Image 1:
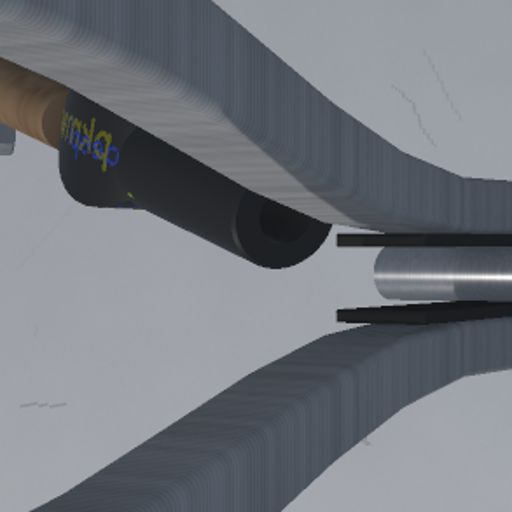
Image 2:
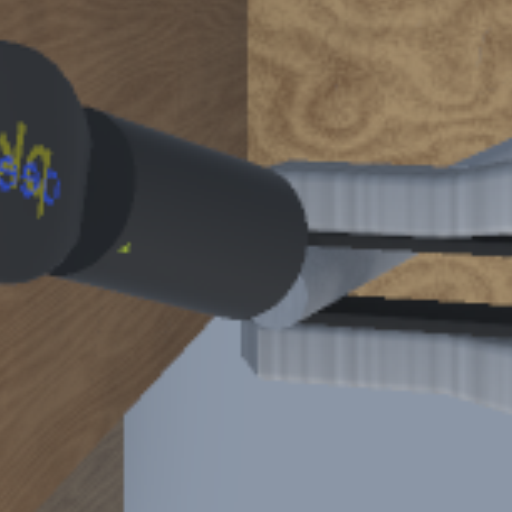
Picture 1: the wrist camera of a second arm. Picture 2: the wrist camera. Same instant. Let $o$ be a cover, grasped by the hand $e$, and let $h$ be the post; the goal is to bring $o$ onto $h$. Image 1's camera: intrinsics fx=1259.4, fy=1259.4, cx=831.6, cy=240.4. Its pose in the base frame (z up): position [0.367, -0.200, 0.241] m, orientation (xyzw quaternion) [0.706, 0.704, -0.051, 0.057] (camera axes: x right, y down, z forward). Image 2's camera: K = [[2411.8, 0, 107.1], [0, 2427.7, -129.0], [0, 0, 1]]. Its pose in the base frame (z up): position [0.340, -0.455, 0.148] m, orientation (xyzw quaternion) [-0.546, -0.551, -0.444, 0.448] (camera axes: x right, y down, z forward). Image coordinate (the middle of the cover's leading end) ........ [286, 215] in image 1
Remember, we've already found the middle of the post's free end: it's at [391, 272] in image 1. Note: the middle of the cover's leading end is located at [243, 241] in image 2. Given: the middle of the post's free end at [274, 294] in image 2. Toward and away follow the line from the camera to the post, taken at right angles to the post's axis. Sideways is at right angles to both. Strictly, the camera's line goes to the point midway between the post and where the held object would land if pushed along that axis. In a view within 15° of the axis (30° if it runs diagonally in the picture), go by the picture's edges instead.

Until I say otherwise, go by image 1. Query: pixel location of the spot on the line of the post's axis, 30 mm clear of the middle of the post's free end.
[158, 270]
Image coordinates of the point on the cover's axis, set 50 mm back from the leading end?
[54, 112]
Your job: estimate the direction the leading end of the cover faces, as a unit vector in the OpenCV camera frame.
[0.80, 0.27, -0.53]
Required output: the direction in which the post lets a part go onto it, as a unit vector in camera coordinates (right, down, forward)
[0.95, 0.00, -0.31]
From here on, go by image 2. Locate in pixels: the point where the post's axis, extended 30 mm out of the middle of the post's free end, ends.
[142, 361]
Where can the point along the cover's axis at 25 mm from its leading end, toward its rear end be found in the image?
[45, 183]
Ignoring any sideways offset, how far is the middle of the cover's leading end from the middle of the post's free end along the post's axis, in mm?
11.8 mm
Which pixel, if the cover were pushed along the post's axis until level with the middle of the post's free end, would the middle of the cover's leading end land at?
[289, 222]
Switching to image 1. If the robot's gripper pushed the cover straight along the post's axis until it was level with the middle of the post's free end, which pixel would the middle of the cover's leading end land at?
[383, 214]
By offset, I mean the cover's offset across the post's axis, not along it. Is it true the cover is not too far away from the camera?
Yes
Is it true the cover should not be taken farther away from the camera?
No
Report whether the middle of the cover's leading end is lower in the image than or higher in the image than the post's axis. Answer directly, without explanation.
higher
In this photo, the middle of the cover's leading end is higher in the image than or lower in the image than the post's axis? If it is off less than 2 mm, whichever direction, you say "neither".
higher
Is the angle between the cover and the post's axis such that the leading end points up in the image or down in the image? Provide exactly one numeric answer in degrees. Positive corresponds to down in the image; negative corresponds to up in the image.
15
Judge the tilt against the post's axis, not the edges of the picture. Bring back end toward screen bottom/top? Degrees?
Toward screen bottom, 15°
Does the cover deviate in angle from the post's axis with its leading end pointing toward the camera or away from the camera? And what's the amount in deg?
toward, 15°
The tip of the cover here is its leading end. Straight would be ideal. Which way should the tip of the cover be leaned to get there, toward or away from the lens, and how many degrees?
Away from the lens, 15°
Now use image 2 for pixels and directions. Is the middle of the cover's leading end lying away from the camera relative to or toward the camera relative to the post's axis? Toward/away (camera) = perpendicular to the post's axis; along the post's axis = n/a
toward
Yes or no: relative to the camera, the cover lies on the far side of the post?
No
